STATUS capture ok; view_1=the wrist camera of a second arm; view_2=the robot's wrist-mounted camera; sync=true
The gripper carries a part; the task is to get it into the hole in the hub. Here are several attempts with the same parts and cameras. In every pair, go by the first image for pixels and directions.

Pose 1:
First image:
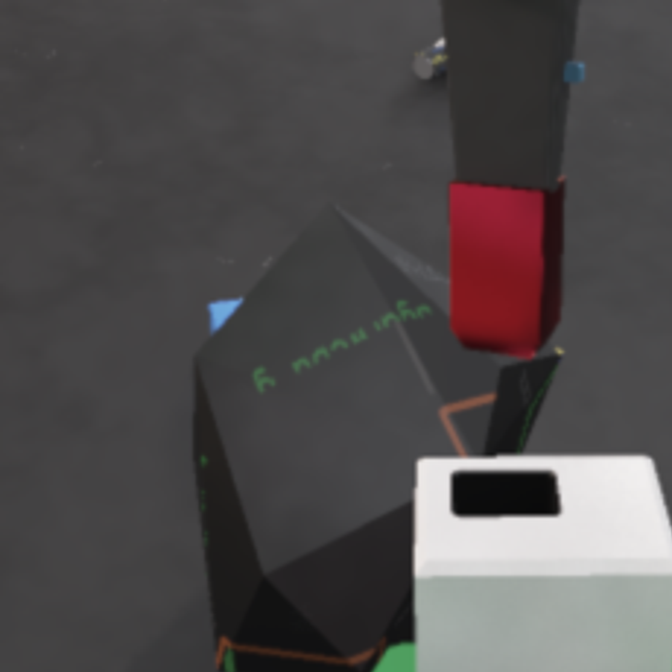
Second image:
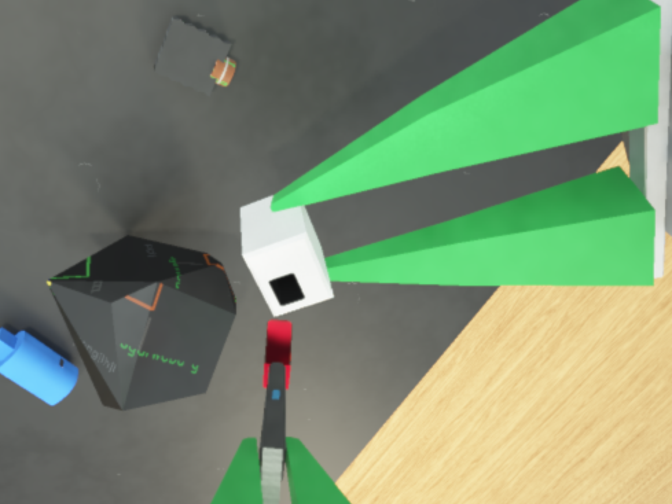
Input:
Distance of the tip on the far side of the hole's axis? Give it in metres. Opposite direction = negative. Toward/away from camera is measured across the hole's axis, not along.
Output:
+0.0043
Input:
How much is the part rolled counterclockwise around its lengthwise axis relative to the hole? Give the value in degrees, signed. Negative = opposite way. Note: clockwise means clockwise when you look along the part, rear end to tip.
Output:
-24
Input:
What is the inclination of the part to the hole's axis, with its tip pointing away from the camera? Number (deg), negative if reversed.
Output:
-7
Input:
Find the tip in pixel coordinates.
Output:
(505, 345)
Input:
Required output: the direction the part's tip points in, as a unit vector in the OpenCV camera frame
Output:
[0.00, 0.94, 0.34]

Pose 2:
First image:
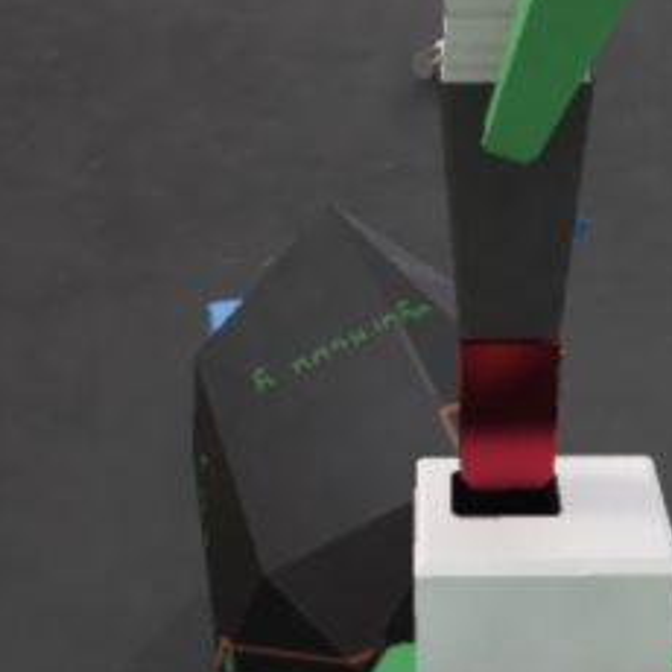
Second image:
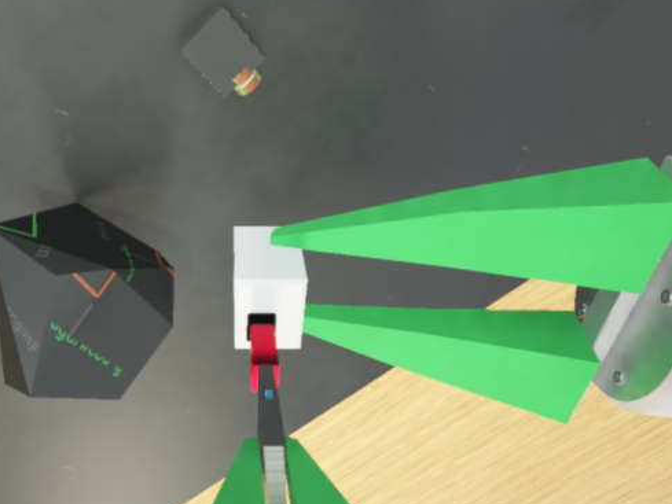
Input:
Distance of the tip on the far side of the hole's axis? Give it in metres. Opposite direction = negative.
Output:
0.0000
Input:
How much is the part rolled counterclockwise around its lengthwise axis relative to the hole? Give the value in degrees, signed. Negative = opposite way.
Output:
0
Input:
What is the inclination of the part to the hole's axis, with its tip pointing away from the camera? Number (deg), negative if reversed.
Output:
0
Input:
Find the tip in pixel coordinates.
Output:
(505, 474)
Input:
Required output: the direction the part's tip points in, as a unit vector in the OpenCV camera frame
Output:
[0.00, 0.89, 0.46]

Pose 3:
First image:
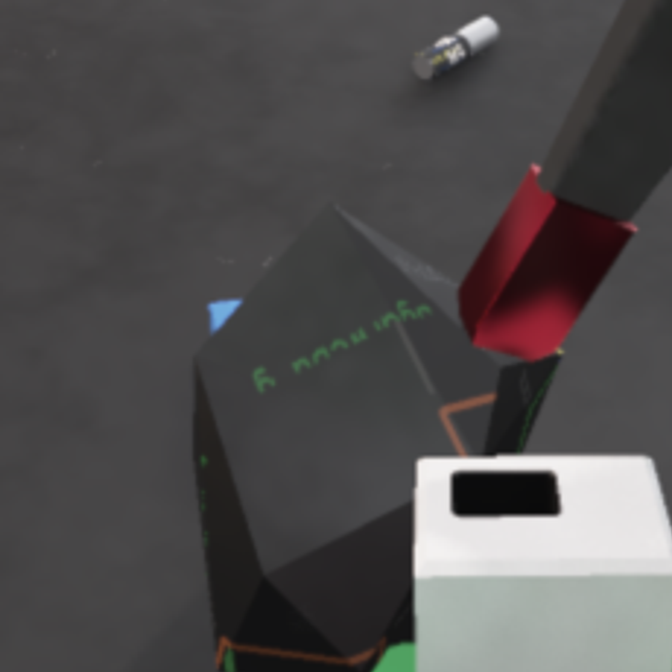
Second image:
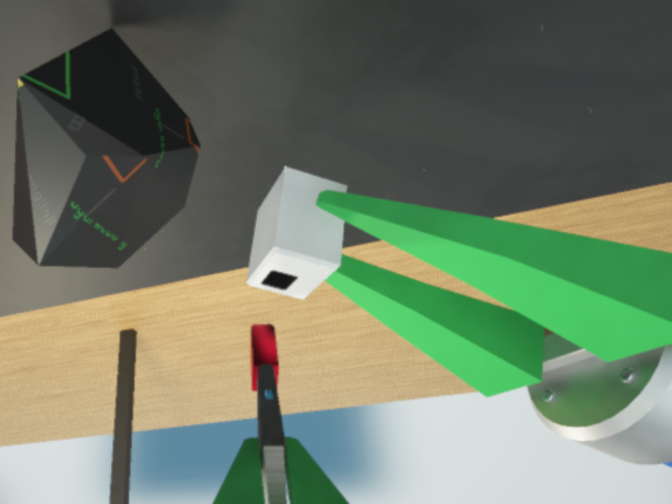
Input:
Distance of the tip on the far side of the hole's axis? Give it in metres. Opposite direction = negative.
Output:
+0.0028
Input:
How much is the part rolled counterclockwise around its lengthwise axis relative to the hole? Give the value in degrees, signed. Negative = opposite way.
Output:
+17
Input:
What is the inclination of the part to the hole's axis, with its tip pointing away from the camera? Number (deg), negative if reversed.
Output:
0
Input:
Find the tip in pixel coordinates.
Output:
(495, 337)
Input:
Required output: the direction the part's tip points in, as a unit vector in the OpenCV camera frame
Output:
[-0.47, 0.77, 0.42]
